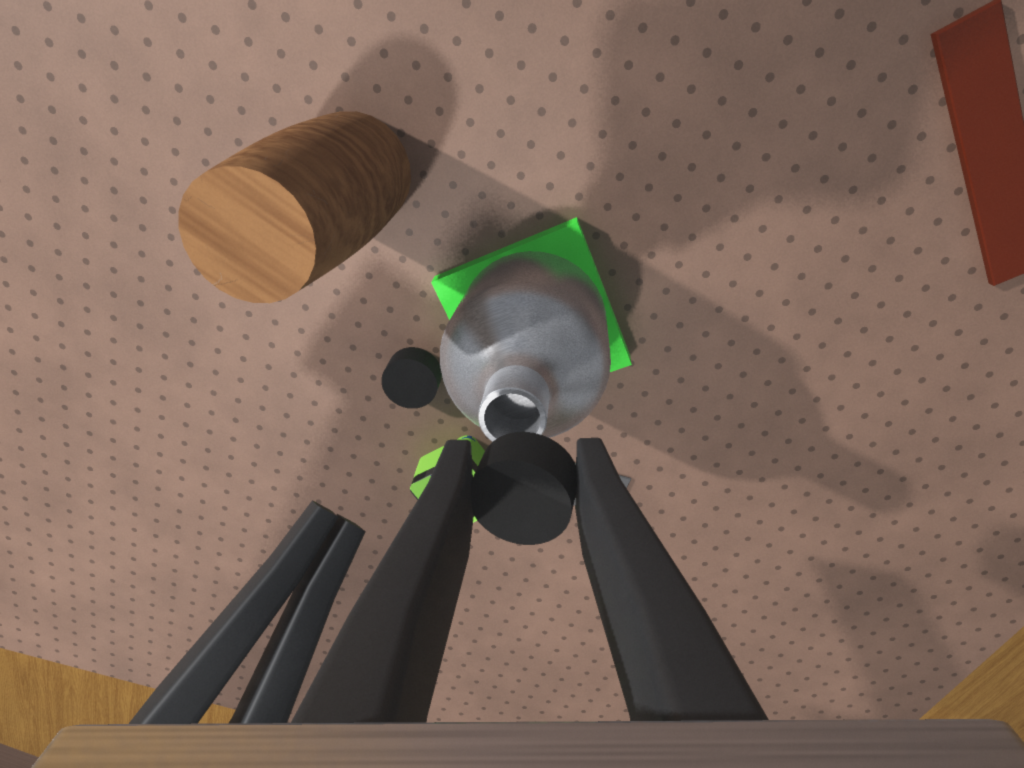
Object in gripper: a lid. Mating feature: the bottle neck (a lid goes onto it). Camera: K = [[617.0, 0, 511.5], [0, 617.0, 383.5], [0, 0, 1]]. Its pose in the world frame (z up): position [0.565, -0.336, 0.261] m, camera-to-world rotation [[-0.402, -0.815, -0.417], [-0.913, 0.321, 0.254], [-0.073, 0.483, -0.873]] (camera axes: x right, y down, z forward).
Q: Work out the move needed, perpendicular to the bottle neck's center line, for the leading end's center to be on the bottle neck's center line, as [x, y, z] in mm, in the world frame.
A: [3.0, 7.0, -0.2]
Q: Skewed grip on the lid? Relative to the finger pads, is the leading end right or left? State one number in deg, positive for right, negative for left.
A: 12
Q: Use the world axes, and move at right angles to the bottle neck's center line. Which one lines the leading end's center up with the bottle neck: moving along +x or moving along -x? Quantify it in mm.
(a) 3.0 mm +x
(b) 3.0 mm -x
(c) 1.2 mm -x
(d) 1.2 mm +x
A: a
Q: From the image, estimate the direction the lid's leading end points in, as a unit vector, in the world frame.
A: [-0.06, -0.14, -0.99]
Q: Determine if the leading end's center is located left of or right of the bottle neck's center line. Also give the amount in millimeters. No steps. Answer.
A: right, 7.6 mm
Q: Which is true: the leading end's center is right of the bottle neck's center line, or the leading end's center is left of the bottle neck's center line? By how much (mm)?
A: right, 7.6 mm
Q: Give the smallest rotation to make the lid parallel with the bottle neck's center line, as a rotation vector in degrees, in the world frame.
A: [8, 1, -1]
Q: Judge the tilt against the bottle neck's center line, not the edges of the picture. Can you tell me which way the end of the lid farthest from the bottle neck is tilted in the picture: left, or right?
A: Left
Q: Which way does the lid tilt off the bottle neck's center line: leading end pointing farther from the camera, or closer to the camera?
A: closer
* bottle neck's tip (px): (512, 419)
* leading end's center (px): (529, 473)
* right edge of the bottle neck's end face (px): (544, 425)
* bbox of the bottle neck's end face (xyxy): [479, 389, 545, 448]
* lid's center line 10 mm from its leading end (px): (521, 496)
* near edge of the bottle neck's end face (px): (517, 389)
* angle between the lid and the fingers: 14°
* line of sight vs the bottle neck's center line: 29°
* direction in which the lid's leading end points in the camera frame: [0.22, -0.47, 0.85]
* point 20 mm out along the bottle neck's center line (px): (504, 452)
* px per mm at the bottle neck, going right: 3.2
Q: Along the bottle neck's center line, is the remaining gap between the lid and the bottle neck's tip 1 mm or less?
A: no
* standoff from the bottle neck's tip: 29.4 mm
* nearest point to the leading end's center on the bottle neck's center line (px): (500, 471)
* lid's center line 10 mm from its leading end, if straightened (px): (526, 494)
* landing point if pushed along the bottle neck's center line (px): (536, 420)
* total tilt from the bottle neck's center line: 8°
